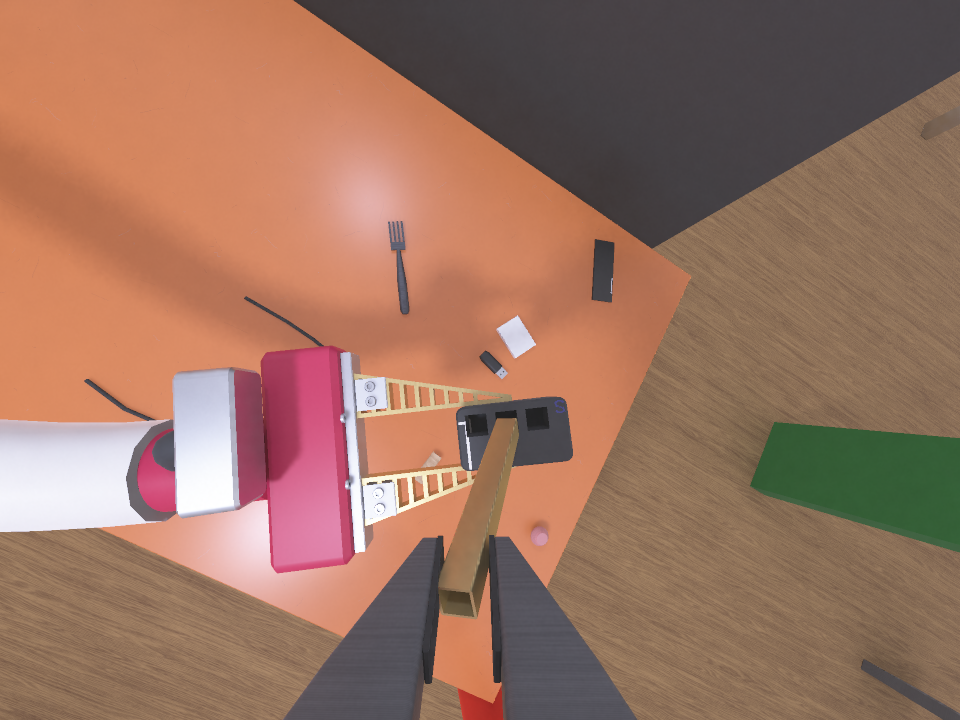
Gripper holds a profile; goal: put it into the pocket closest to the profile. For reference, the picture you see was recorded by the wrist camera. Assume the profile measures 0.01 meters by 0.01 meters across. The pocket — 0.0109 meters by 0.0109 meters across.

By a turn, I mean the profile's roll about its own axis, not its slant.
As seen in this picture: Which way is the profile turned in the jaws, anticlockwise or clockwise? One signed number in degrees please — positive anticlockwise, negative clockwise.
8

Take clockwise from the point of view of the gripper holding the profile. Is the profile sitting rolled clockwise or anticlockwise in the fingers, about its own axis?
Anticlockwise

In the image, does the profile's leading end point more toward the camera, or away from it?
Away

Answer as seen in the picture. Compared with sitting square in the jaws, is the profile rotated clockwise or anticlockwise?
Anticlockwise
